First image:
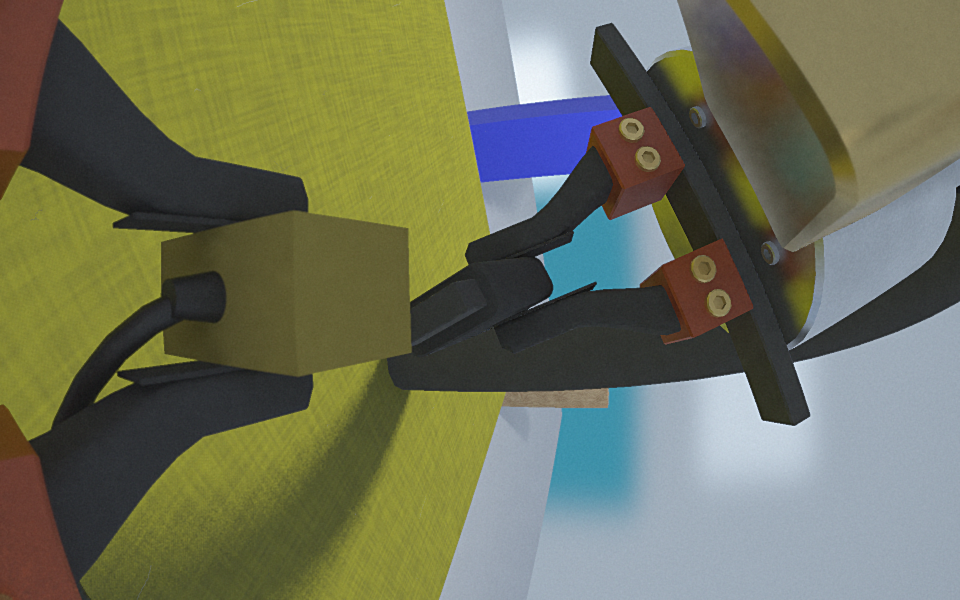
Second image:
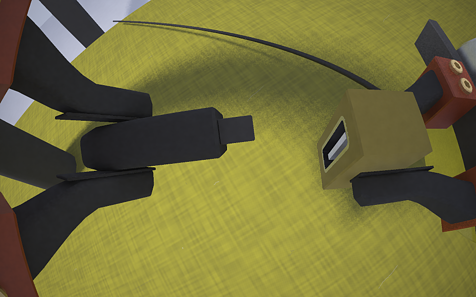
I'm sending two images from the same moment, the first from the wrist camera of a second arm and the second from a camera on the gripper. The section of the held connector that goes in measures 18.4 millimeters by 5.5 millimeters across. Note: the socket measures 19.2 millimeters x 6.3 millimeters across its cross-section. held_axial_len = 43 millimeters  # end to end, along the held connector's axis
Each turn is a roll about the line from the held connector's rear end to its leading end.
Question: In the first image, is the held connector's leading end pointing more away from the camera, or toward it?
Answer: toward
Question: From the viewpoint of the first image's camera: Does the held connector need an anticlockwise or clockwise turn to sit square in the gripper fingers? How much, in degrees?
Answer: 2° clockwise
